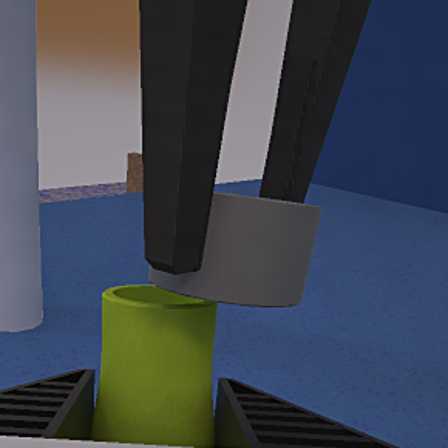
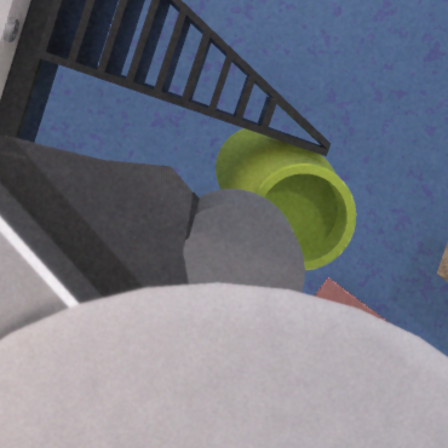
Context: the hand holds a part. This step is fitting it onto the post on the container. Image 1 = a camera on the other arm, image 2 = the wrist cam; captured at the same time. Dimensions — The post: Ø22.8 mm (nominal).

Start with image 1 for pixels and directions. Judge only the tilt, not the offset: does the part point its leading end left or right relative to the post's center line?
left
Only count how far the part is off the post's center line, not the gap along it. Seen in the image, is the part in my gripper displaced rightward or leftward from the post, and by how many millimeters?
Rightward, 11.8 mm
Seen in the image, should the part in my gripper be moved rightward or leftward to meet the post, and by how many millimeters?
Leftward, 11.8 mm
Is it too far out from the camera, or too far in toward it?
Too far in toward the camera, 11.9 mm.
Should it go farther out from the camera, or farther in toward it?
Farther out from the camera, 11.9 mm.
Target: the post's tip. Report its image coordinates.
(160, 294)
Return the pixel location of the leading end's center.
(224, 289)
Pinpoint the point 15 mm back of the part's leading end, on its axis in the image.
(239, 196)
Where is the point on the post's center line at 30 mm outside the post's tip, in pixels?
(169, 118)
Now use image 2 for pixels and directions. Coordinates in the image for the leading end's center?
(230, 253)
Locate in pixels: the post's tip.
(303, 217)
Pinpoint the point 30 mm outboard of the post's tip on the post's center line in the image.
(327, 244)
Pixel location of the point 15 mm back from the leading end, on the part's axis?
(233, 273)
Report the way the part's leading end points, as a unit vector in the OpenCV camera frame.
[-0.09, -0.22, 0.97]
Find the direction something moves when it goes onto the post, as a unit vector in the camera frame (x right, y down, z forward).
[-0.12, -0.16, 0.98]
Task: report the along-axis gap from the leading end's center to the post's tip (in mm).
3.7 mm
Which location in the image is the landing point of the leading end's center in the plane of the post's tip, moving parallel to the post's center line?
(229, 249)
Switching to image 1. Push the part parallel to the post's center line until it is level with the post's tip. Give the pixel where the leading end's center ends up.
(222, 310)
